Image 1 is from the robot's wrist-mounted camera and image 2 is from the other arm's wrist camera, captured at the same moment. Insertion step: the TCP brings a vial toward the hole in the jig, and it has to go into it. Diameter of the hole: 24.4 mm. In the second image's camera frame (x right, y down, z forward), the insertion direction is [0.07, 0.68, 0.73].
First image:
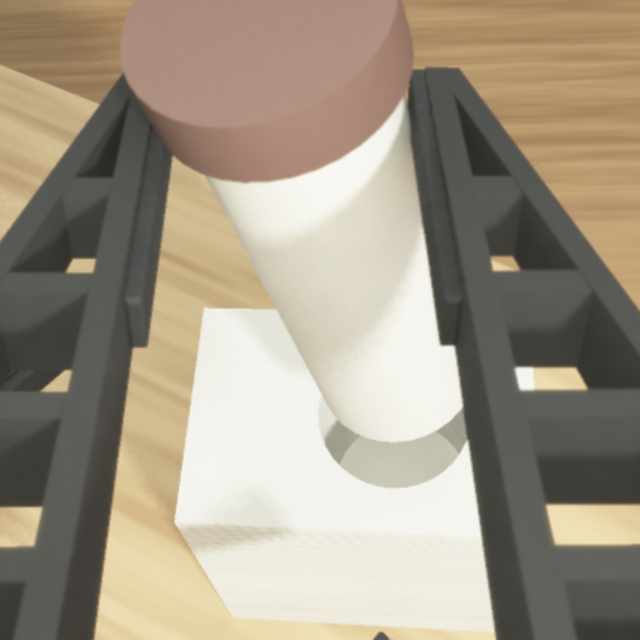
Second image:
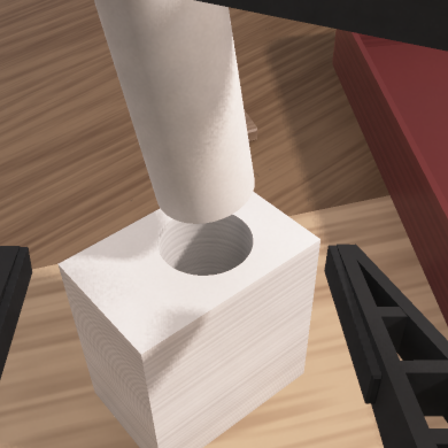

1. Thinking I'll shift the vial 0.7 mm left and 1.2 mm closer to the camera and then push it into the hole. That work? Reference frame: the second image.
No. Swing the vial's top 8° right and 3° farther from the camera, pivoting on its tip. Then make that move, and guide it straight in.
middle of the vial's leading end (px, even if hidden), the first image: [398, 368]
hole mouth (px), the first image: [394, 412]
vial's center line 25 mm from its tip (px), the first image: [363, 282]
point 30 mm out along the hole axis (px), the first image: [384, 326]
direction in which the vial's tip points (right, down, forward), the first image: [0.25, 0.62, 0.74]
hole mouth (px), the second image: [205, 240]
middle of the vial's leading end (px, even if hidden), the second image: [205, 190]
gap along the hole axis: 15.4 mm
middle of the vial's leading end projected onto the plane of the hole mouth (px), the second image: [207, 237]
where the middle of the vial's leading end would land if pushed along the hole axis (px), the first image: [402, 409]

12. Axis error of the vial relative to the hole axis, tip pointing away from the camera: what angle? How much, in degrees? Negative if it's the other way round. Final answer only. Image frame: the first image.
-3

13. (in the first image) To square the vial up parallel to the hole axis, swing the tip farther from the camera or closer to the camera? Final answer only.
farther
